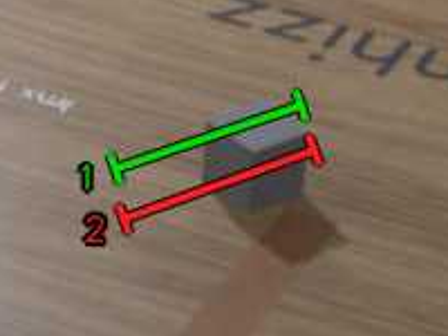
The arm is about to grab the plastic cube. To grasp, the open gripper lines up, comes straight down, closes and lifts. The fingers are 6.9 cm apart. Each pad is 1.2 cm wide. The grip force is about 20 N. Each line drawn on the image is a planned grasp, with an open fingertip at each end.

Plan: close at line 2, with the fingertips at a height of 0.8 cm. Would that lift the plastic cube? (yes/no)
yes
